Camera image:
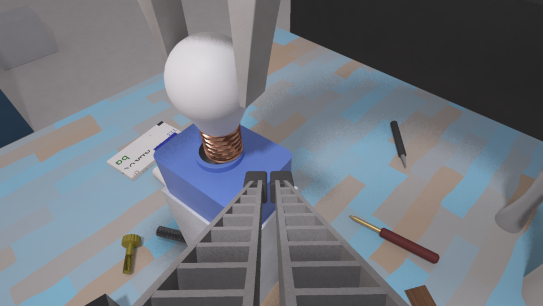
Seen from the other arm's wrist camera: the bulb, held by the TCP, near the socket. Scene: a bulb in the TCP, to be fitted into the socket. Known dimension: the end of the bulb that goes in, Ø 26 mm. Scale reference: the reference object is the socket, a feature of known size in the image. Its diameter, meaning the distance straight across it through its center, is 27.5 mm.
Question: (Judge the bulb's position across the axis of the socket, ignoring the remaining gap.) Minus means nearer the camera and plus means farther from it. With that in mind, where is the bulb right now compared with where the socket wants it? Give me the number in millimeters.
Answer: -1.8 mm
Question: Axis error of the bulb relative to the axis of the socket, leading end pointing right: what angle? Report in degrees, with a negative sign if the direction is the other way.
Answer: -1
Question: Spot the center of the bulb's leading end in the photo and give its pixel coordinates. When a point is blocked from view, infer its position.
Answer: (224, 149)
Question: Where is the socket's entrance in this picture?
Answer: (219, 149)
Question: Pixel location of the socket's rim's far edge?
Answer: (216, 135)
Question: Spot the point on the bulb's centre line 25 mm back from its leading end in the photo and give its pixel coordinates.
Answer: (219, 122)
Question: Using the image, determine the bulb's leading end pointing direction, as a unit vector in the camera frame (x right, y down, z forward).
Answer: [0.00, 0.65, 0.76]
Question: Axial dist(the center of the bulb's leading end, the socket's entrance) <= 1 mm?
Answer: yes
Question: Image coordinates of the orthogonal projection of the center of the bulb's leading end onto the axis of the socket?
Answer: (219, 148)
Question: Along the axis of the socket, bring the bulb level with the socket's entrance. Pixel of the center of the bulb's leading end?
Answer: (224, 150)
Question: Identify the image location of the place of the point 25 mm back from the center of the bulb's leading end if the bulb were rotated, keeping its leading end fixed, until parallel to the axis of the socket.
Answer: (218, 121)
